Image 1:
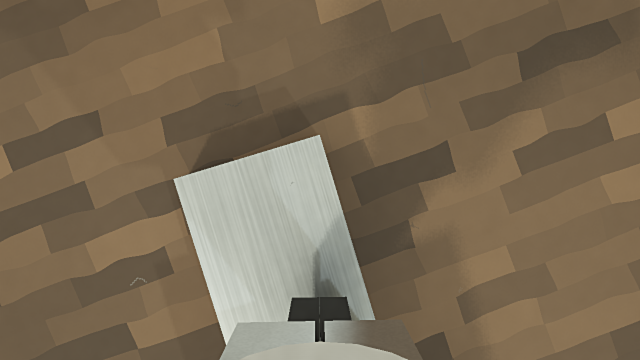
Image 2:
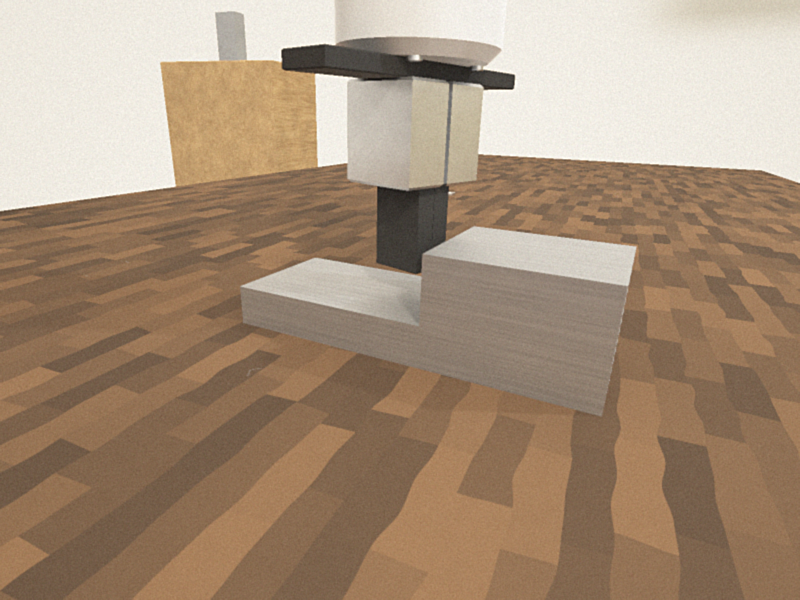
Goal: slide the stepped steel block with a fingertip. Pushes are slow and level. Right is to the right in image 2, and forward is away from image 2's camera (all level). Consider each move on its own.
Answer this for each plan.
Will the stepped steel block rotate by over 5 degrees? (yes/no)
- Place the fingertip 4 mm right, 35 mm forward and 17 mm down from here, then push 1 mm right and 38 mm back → yes
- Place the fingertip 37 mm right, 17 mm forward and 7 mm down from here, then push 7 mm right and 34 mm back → yes
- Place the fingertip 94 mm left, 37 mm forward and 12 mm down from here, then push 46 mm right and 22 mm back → no
